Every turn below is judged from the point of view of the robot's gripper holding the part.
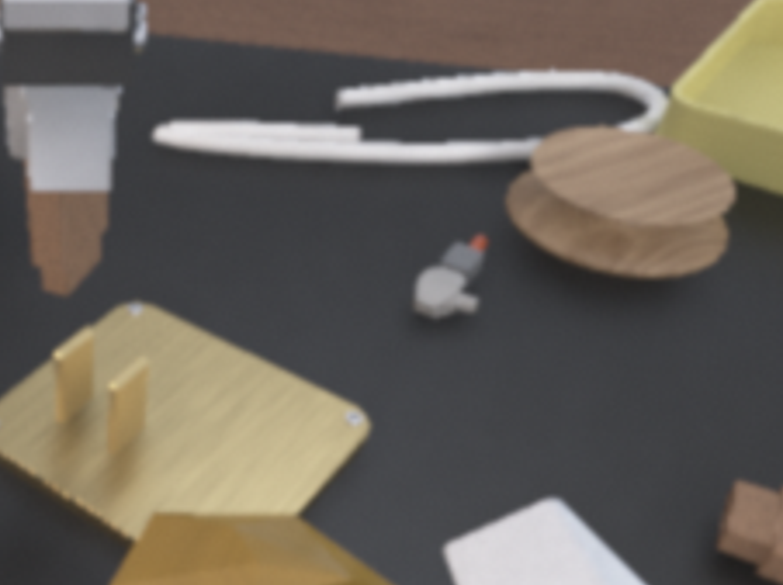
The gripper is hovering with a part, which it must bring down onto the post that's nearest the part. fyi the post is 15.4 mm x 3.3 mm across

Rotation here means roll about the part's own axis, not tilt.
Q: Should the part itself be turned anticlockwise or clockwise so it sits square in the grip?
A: anticlockwise
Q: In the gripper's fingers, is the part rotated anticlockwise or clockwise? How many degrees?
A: clockwise, 26°
